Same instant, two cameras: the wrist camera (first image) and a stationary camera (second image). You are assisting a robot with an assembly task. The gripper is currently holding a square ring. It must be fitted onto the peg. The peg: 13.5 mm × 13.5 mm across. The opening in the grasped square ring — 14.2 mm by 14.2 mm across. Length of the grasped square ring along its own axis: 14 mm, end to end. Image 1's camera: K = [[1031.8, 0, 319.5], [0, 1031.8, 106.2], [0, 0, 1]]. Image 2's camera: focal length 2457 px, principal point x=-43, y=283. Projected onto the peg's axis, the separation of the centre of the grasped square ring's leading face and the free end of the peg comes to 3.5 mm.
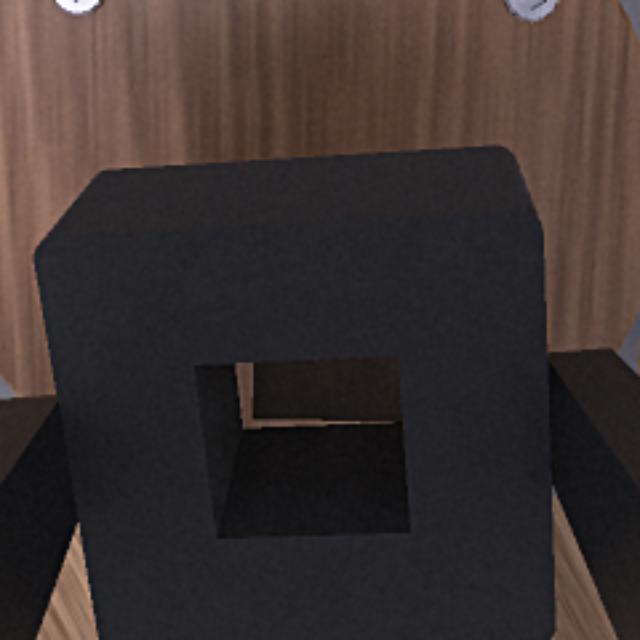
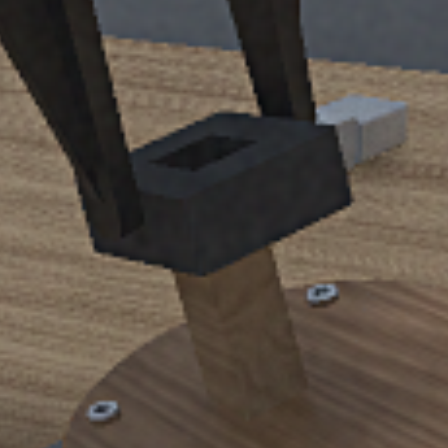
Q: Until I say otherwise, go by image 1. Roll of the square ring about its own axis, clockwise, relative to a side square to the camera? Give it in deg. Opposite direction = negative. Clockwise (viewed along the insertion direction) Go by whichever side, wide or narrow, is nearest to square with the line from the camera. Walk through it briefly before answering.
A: Across its leading end, its midline runs from x=117, y=359 to x=524, y=340
Square to the camera, that would run from x=116, y=322 to x=521, y=378
So it's rolled about 12° anticlockwise
Final answer: -12

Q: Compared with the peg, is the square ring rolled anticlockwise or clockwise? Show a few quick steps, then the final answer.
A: Across its leading end, its midline runs from x=117, y=359 to x=524, y=340
Matched to the peg, that would run from x=115, y=341 to x=523, y=359
So it's rolled about 6° anticlockwise
Final answer: anticlockwise

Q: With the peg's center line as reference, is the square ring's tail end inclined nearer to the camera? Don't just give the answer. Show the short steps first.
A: Leading end at x=317, y=350
10 mm back along its center line: x=308, y=416
If it were straight, that would be at x=318, y=403
The difference has a component of 12.6 px further from the camera
At about 12.52 px/mm, that's 12.6 / 12.52 = 1.0 mm
Its tail end leans asin(1.0 / 10) = 6° that way, so its leading end points nearer to the camera
Final answer: no

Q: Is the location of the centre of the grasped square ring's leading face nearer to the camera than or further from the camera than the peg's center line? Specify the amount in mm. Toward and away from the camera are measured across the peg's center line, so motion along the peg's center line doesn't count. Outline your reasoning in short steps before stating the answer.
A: Image 1: leading end at x=317, y=350, peg at x=329, y=348
Image 2: leading end at x=222, y=228, peg at x=217, y=246
Let g be the gap along the axis, d the offset away from image 1's camera, and s the offset to the right in image 1
s ≈ -1.1 mm
In image 1 it looks 0.1 mm out along the axis: 0.39 g + 0.92 d + 0.01 s = 0.1
In image 2 it looks 2.9 mm out along the axis: 0.9 g + 0.38 d - 0.21 s = 2.9
Solving: g = 3.6 mm, d = -1.4 mm
Final answer: nearer, 1.4 mm

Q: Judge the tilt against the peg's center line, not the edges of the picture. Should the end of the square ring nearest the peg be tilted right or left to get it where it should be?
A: left

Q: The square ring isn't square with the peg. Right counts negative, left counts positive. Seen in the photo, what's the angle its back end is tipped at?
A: 4°
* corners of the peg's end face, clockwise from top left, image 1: x=253, y=274, x=408, y=275, x=404, y=421, x=252, y=420
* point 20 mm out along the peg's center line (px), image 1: x=335, y=463
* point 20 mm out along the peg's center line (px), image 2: x=190, y=146
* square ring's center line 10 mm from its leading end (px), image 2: x=208, y=175
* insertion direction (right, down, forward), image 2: [0.29, 0.86, 0.42]
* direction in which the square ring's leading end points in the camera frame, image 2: [0.27, 0.91, 0.30]
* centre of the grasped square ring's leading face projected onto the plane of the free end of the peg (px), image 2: x=227, y=245
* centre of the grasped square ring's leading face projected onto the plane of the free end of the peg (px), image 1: x=317, y=334

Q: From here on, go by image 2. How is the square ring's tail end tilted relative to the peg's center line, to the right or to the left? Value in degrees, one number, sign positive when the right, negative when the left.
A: 1
